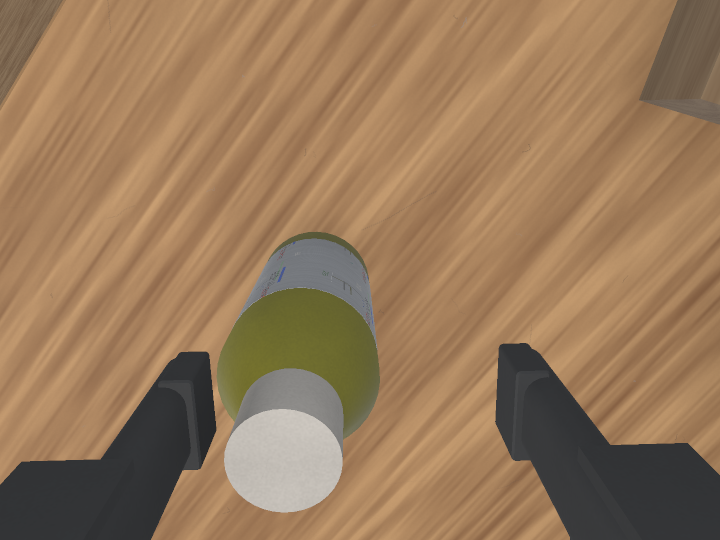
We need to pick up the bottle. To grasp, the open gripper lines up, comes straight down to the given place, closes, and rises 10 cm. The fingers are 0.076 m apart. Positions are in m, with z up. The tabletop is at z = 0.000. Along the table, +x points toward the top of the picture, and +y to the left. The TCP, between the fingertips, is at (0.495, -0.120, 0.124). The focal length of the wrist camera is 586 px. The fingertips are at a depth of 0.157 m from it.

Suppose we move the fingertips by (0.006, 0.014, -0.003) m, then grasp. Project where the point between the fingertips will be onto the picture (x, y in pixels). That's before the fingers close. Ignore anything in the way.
(301, 362)

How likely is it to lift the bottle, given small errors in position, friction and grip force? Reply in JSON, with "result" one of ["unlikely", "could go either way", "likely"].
{"result": "could go either way"}
